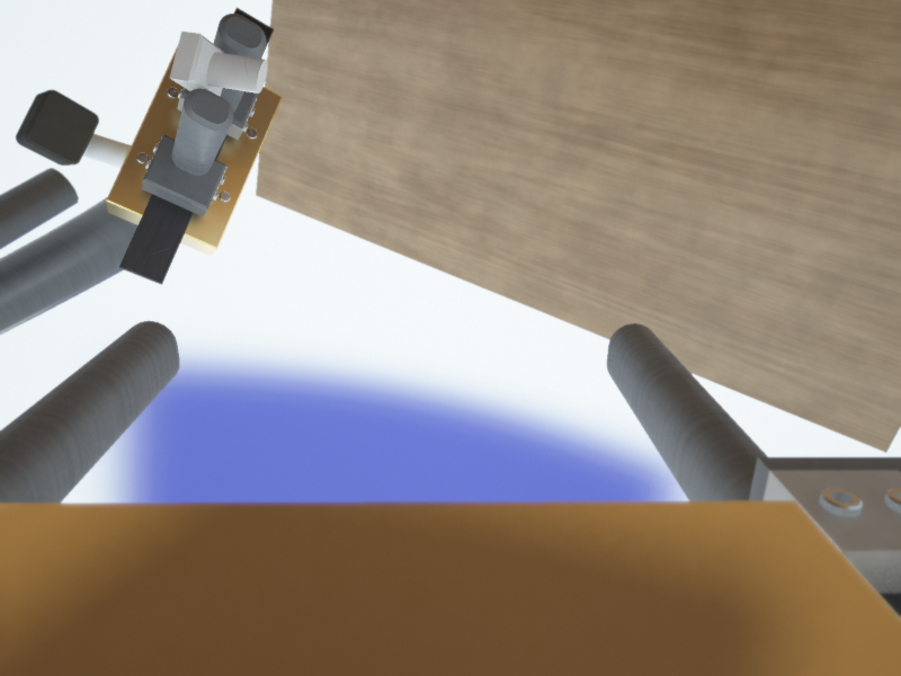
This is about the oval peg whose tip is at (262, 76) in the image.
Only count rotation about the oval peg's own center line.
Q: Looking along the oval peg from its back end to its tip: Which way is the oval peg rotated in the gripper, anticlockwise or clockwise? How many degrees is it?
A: clockwise, 10°

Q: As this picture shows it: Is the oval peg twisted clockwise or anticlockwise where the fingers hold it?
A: anticlockwise

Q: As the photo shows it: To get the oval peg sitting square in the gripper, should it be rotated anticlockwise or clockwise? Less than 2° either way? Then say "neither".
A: clockwise
